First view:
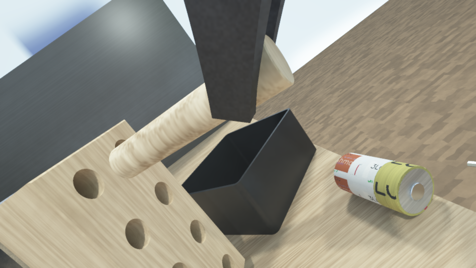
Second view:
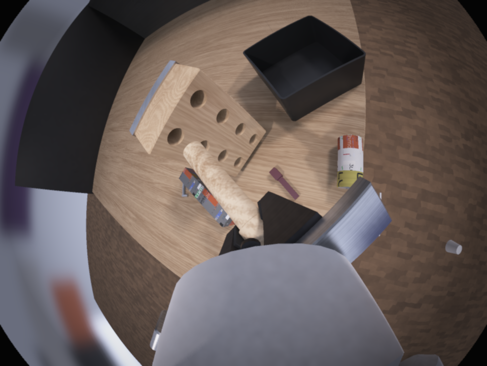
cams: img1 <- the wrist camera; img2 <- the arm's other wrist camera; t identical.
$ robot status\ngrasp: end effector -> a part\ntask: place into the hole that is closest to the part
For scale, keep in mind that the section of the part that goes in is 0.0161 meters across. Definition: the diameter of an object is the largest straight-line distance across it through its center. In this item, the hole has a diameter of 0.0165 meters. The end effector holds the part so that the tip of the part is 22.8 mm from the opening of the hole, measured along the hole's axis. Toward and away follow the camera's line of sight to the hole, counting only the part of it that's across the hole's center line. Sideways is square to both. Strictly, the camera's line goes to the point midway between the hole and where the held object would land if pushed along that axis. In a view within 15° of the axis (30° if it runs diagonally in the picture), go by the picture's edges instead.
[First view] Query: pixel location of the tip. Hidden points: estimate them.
(122,164)
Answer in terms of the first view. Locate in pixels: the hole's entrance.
(89,183)
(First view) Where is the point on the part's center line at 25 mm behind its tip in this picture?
(156,141)
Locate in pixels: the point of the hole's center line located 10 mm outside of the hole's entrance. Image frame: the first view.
(102,174)
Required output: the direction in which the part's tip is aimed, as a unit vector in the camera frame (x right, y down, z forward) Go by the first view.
[-0.78, 0.44, 0.45]
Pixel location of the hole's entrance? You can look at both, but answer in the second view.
(175,137)
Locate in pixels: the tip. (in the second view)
(191,148)
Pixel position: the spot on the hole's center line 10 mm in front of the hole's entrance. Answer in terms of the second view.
(181,142)
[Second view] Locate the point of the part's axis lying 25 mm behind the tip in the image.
(208,169)
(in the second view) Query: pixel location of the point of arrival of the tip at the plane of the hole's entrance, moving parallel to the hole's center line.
(177,136)
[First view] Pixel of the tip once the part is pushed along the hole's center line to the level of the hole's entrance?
(92,184)
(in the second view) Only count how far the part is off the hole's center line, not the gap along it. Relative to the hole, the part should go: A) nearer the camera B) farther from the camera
A
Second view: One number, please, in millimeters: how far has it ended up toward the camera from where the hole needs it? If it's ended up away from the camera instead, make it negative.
-1 mm
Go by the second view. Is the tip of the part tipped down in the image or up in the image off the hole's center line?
Up
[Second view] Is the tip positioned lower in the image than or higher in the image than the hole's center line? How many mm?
1 mm higher
